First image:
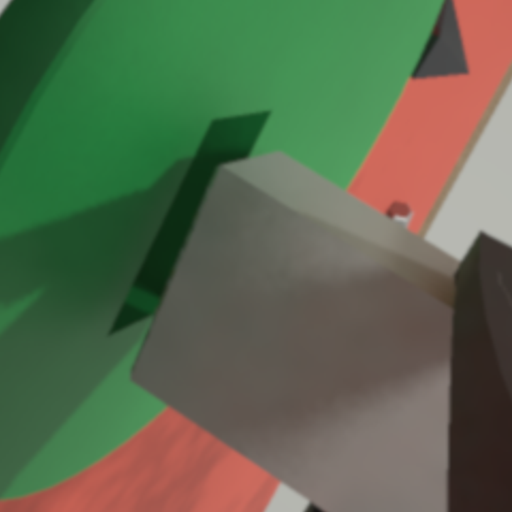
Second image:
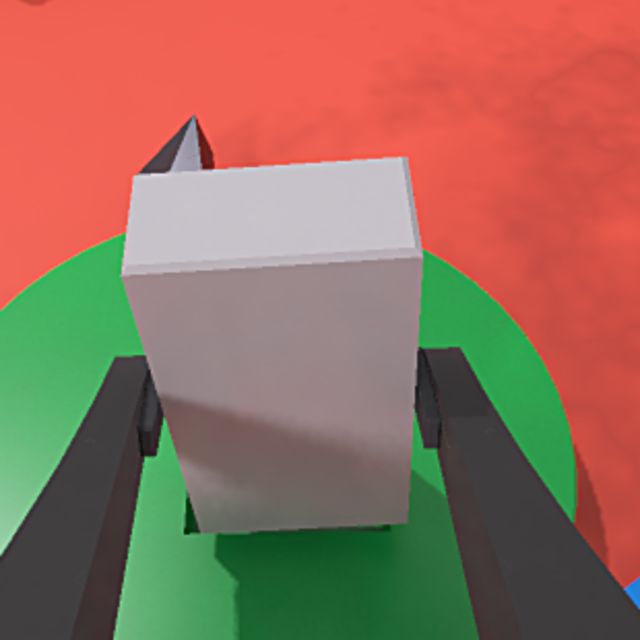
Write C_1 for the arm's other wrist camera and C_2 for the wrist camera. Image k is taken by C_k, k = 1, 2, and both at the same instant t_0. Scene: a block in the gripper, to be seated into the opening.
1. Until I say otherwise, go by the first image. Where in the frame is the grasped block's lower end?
(200, 261)

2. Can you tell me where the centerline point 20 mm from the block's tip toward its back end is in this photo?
(332, 345)

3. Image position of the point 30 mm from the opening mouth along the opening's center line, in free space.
(381, 355)

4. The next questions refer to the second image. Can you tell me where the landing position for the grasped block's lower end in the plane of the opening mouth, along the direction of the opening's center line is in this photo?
(302, 500)

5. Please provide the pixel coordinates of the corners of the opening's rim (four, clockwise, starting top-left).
(190, 443), (383, 440), (391, 531), (183, 534)

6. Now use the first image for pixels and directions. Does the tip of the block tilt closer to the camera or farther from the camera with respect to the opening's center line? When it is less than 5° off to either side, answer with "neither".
neither

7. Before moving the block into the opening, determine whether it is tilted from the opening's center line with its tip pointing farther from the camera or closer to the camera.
farther

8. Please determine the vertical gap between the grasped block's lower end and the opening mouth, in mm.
5

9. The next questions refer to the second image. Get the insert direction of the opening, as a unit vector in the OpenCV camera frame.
[0.02, 0.67, 0.75]

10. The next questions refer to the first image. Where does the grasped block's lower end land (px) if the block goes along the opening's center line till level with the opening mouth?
(172, 241)

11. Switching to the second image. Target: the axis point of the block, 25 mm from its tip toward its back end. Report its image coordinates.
(291, 394)

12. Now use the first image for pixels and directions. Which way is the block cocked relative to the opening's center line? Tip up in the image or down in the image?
down

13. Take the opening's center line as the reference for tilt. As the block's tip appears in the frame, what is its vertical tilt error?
Tip tilted down

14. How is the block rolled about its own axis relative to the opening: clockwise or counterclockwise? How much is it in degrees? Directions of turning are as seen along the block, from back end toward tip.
1° counterclockwise

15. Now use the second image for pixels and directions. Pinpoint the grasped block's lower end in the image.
(302, 485)

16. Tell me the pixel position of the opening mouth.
(286, 485)

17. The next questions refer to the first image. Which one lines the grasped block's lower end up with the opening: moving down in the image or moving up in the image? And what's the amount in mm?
3 mm up

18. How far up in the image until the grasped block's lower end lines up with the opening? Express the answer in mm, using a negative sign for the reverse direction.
3

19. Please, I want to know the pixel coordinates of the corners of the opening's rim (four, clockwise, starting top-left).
(211, 119), (272, 109), (173, 305), (106, 337)

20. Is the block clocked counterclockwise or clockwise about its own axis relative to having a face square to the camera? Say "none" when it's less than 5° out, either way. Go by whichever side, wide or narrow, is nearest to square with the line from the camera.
counterclockwise

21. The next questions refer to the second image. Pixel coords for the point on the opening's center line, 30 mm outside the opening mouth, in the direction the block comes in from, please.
(283, 374)

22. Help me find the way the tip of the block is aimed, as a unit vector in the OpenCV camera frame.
[0.07, 0.65, 0.76]

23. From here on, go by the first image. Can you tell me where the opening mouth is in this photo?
(190, 222)
